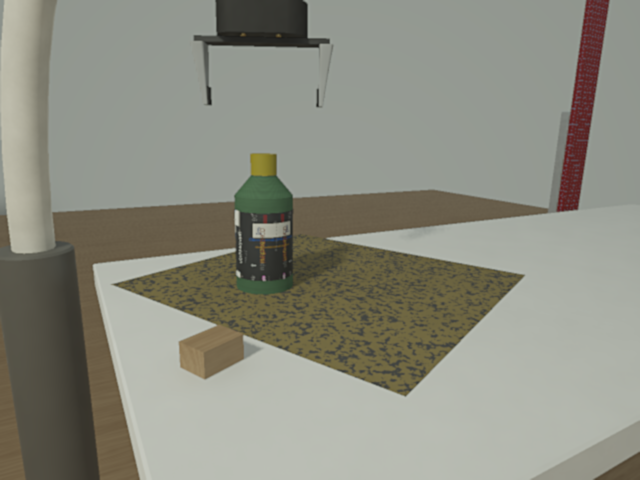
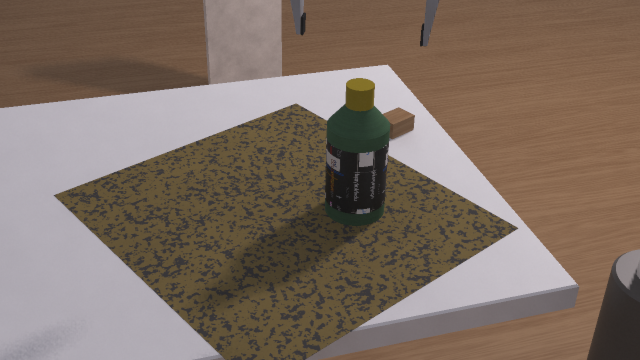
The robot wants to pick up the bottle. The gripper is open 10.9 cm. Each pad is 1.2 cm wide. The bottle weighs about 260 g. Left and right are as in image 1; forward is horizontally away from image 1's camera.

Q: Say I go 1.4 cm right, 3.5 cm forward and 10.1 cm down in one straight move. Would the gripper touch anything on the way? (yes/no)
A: no
